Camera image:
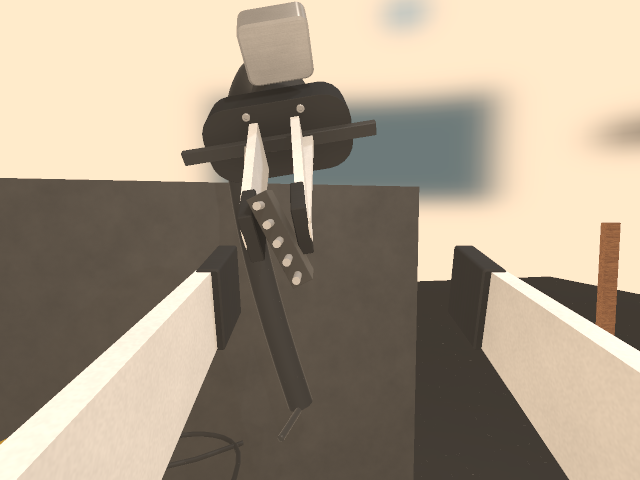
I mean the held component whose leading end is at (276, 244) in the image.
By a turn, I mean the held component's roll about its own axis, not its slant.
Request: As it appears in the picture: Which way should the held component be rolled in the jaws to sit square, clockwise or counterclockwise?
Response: Clockwise
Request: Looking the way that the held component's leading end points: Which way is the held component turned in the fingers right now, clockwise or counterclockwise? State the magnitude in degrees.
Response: 18.0 degrees clockwise
